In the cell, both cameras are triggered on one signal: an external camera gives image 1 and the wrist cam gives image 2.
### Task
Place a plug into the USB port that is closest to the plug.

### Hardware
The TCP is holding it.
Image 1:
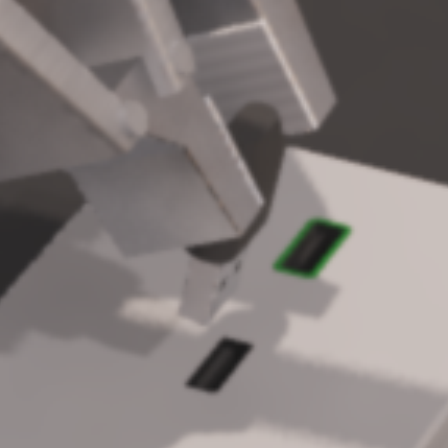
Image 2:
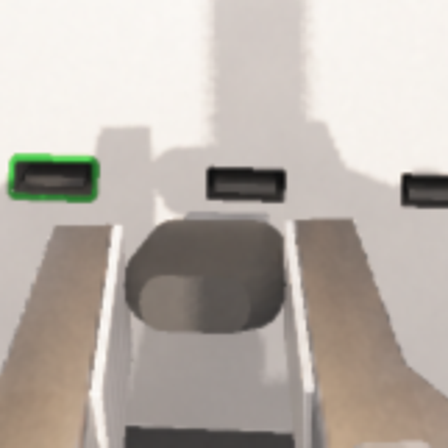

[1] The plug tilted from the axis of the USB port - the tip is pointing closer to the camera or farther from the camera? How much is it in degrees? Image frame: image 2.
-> 12 deg farther
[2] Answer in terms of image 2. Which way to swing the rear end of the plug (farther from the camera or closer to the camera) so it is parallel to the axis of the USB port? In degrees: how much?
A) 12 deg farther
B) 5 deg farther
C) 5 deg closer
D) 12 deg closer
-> A
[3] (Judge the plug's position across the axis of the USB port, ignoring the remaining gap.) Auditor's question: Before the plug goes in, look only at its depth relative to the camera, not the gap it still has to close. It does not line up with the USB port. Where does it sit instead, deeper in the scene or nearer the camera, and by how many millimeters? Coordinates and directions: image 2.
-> Deeper in the scene, 2.7 mm
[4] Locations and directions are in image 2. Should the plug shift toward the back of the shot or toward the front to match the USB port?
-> Toward the front
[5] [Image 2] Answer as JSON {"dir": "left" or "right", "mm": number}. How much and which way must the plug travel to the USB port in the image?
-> {"dir": "right", "mm": 3.2}
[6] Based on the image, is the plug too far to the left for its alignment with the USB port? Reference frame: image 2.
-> Yes
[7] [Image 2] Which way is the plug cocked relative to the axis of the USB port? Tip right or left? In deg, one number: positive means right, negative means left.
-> 7
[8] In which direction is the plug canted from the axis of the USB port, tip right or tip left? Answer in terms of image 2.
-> right
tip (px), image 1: (207, 302)
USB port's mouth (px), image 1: (219, 365)
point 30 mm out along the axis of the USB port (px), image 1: (211, 190)
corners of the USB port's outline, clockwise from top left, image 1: (223, 335), (255, 344), (216, 394), (182, 385)
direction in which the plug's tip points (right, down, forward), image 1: [-0.29, 0.80, 0.53]
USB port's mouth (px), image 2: (246, 184)
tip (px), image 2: (227, 229)
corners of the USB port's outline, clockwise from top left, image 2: (206, 165), (286, 168), (285, 203), (205, 200)
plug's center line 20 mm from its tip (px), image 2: (208, 273)
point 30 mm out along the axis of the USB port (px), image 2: (256, 295)
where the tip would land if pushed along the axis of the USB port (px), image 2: (226, 204)
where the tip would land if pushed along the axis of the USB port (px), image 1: (209, 348)
